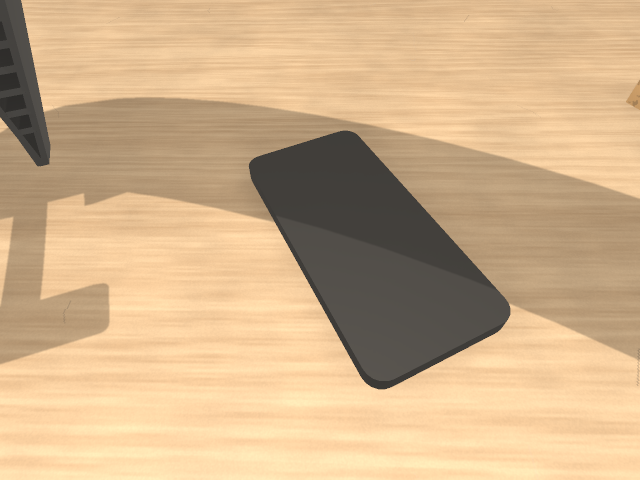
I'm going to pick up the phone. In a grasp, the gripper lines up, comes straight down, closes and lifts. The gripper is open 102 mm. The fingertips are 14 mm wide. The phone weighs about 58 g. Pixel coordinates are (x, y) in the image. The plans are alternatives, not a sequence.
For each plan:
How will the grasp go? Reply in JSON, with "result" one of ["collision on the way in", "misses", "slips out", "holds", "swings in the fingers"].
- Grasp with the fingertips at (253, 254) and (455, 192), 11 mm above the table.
{"result": "misses"}
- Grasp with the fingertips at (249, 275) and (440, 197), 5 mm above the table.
{"result": "holds"}
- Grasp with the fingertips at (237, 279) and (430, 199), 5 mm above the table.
{"result": "holds"}
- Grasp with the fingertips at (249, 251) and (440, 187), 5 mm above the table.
{"result": "holds"}
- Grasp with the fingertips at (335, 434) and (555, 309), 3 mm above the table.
{"result": "slips out"}
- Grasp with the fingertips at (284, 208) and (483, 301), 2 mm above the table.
{"result": "collision on the way in"}
